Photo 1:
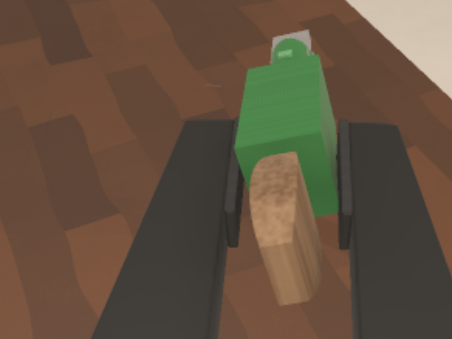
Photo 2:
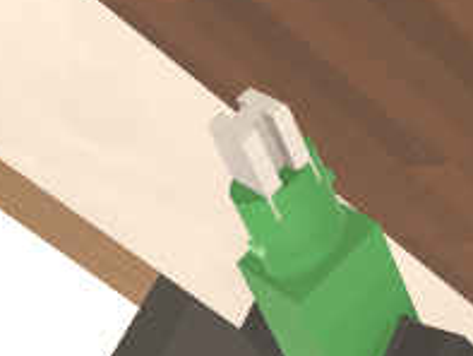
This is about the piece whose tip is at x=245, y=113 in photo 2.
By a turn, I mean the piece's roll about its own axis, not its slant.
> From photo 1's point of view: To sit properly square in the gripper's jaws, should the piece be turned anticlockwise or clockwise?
clockwise
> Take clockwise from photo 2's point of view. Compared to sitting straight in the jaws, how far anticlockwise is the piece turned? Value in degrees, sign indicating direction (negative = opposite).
-14
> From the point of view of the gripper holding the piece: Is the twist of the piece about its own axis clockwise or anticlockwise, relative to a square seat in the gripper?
anticlockwise
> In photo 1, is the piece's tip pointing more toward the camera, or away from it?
away
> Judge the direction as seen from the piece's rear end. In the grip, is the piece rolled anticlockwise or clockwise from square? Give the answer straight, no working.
anticlockwise
